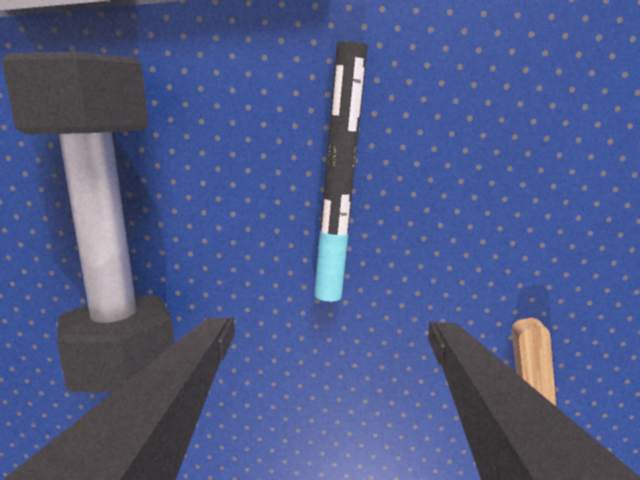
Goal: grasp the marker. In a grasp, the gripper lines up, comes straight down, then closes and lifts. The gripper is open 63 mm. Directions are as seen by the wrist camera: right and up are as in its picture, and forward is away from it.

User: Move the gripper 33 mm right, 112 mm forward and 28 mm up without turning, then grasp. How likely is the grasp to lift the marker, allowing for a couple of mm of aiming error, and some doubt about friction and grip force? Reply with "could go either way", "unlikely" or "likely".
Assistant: unlikely
